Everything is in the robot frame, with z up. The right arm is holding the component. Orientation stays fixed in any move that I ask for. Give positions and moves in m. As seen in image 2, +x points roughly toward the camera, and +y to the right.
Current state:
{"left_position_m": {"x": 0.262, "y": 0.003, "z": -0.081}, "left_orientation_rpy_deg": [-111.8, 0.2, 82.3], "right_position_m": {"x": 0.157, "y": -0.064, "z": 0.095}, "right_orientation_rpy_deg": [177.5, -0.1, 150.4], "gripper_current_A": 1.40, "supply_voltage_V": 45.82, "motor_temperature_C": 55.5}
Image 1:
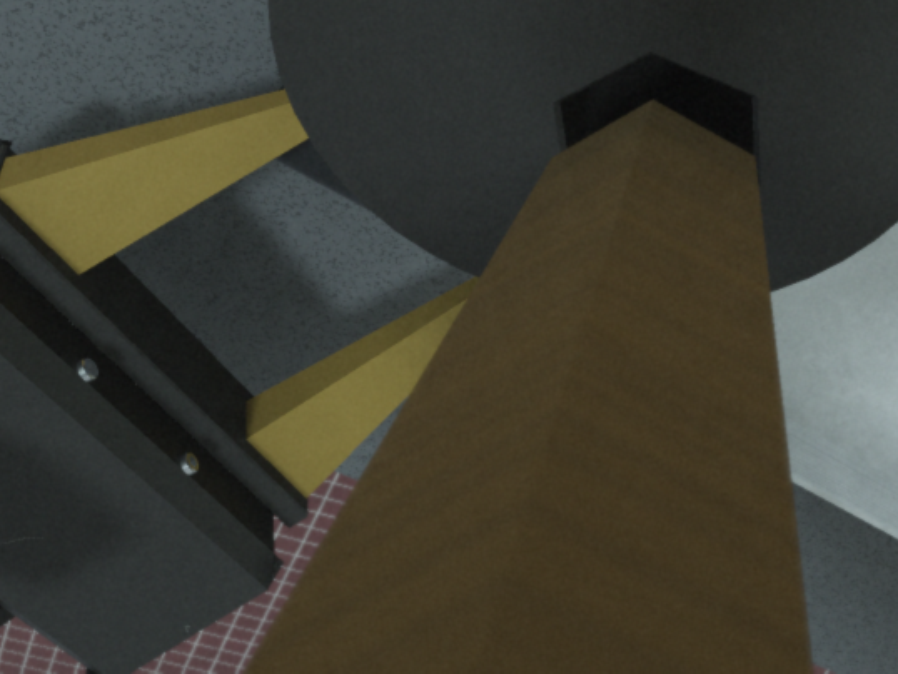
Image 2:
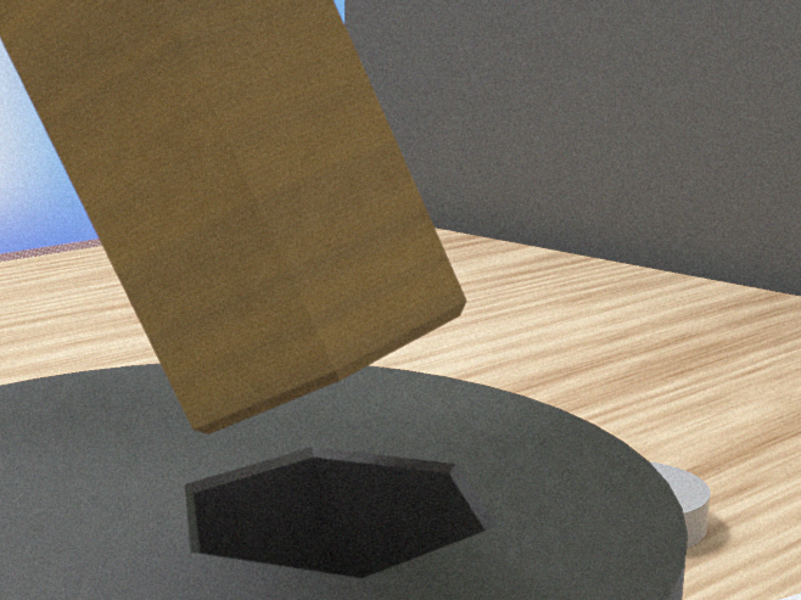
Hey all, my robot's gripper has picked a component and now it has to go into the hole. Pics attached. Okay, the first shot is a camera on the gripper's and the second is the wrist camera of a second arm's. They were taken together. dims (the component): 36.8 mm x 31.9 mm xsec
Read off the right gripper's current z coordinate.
0.095 m
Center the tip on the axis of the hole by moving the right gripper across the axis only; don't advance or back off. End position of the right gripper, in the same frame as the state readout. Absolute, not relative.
{"x": 0.157, "y": -0.064, "z": 0.095}
